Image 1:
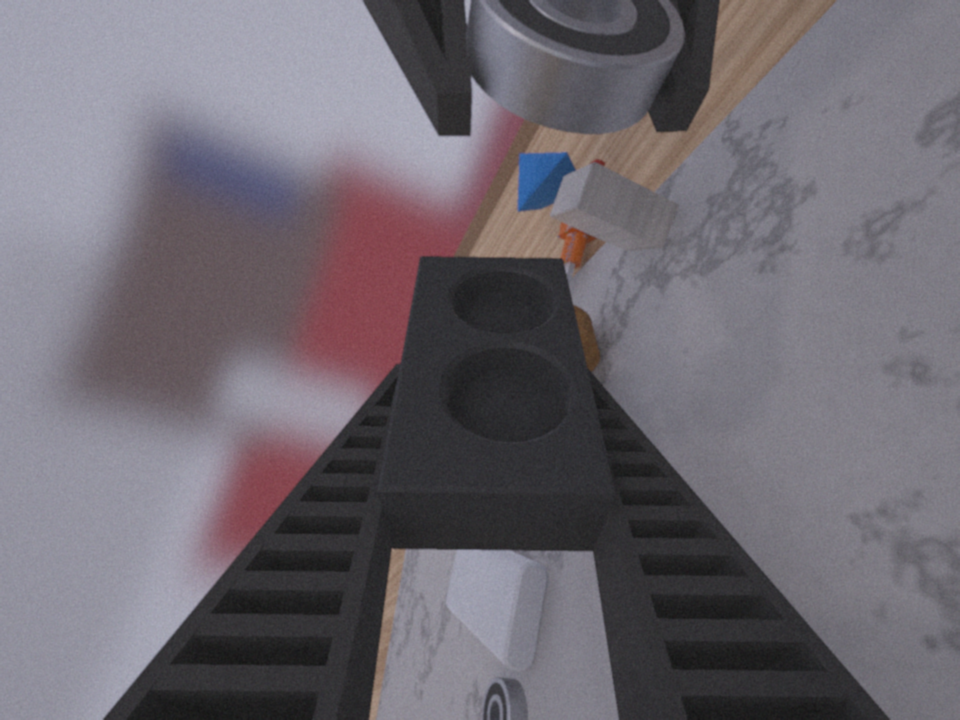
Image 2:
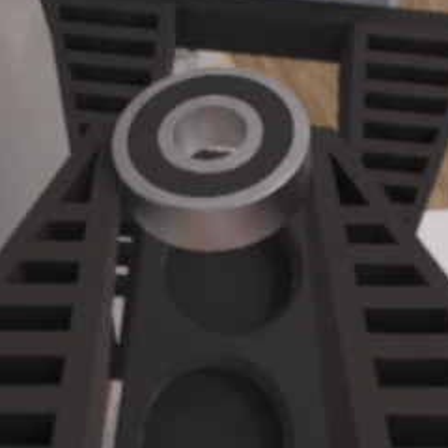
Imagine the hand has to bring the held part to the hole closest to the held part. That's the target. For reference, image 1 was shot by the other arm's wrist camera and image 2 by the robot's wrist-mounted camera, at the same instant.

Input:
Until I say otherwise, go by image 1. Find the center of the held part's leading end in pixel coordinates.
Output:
(560, 69)
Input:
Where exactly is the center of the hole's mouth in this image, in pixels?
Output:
(507, 387)
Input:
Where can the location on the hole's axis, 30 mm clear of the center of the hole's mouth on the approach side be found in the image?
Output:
(516, 268)
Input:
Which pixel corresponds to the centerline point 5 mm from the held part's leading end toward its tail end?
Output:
(572, 29)
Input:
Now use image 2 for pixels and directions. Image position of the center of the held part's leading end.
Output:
(216, 172)
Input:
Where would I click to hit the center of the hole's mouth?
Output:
(229, 264)
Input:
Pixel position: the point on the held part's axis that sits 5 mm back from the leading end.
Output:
(212, 148)
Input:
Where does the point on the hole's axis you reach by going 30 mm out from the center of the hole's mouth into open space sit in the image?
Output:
(238, 213)
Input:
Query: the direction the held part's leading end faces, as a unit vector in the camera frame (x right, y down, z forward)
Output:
[0.11, 0.71, 0.69]
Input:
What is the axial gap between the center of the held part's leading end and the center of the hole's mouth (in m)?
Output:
0.0587
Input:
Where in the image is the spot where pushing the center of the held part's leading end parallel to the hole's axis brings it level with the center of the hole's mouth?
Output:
(206, 285)
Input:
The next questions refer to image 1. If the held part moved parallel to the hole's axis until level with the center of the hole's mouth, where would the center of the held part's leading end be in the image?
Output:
(526, 371)
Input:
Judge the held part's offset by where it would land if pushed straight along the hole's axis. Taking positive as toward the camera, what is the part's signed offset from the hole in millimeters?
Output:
-5.3 mm
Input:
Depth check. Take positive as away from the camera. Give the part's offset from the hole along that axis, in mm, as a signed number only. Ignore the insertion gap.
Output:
+5.3
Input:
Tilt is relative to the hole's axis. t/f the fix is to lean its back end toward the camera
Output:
false
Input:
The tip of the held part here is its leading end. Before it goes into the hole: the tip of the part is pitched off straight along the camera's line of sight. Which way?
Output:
Away from the lens
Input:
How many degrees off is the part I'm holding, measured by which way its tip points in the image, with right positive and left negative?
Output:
-11°
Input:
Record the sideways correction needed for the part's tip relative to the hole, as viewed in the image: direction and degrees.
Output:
Right, 11°
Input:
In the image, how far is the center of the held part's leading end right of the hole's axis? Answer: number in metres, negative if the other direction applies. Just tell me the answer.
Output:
0.0036
